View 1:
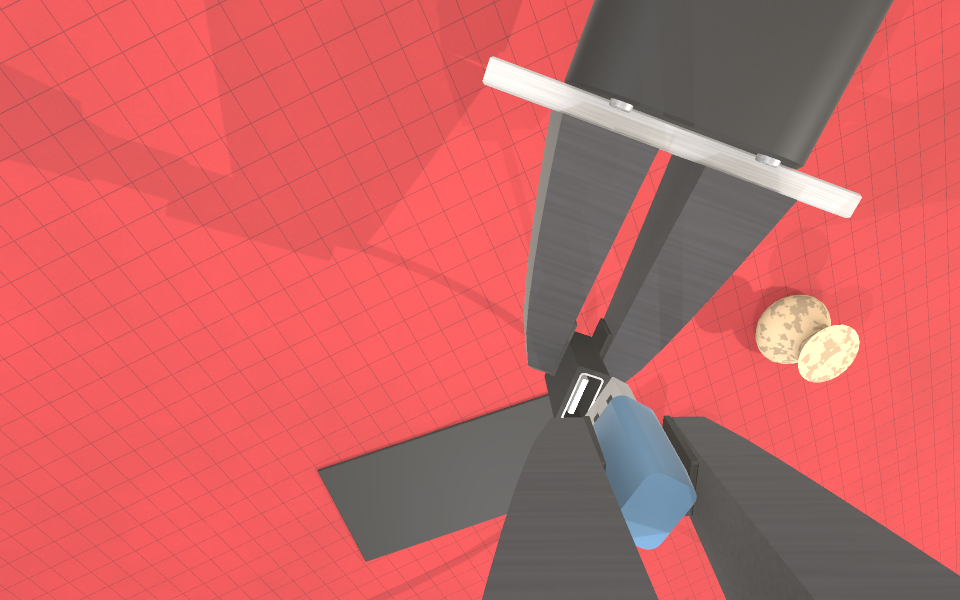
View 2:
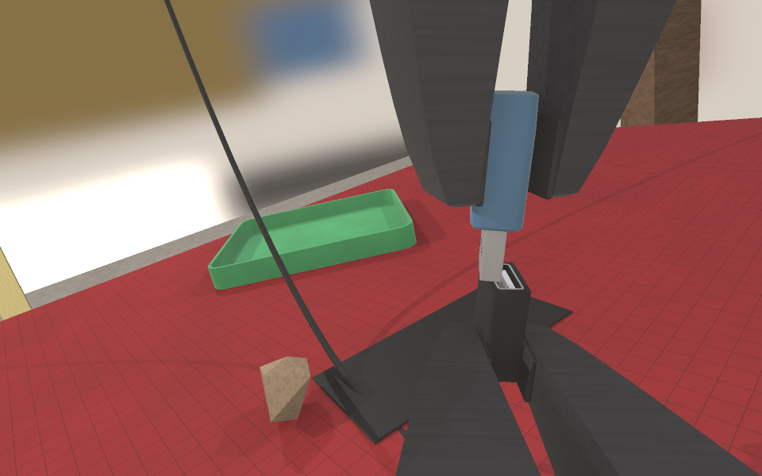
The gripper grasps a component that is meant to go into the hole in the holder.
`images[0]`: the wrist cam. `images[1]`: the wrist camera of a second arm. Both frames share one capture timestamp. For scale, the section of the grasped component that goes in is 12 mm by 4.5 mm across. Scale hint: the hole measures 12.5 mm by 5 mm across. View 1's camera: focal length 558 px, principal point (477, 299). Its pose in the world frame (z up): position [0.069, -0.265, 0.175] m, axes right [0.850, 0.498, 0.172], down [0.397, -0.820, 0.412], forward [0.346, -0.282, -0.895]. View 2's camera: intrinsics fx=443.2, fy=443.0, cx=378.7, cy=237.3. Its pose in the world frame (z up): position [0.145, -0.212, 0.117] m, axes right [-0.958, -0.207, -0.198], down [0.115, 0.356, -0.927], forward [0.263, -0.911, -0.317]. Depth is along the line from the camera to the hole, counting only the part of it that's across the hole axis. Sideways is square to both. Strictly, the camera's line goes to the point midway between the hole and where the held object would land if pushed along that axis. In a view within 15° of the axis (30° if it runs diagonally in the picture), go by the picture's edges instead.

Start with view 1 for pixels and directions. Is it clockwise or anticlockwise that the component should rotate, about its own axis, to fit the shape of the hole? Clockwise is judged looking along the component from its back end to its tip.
Anticlockwise
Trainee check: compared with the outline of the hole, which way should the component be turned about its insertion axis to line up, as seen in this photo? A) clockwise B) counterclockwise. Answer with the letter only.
B
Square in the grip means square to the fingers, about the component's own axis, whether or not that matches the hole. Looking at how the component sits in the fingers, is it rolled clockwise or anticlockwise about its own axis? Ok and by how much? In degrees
Clockwise, 30 deg
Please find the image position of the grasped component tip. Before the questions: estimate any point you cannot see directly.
(606, 400)
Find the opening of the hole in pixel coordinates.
(582, 399)
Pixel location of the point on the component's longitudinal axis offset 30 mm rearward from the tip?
(640, 481)
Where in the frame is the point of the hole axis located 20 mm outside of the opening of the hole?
(598, 447)
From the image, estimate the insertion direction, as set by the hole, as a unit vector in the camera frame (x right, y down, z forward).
[0.01, -0.32, 0.95]
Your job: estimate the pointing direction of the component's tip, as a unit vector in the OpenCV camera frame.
[0.01, -0.32, 0.95]
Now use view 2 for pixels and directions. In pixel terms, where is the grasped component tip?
(489, 270)
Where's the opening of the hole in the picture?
(504, 275)
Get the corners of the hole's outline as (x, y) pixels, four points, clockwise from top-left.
(487, 264), (508, 264), (522, 288), (499, 288)
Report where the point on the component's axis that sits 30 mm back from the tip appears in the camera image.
(504, 134)
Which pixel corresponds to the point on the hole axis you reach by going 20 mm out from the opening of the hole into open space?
(514, 192)
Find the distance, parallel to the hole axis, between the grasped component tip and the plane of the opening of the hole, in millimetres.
3 mm
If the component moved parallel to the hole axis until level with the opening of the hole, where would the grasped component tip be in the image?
(488, 281)
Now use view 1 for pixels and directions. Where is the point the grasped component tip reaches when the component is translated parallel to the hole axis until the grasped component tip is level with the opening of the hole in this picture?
(603, 394)
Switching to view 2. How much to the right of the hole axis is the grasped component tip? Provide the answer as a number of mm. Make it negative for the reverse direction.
-3
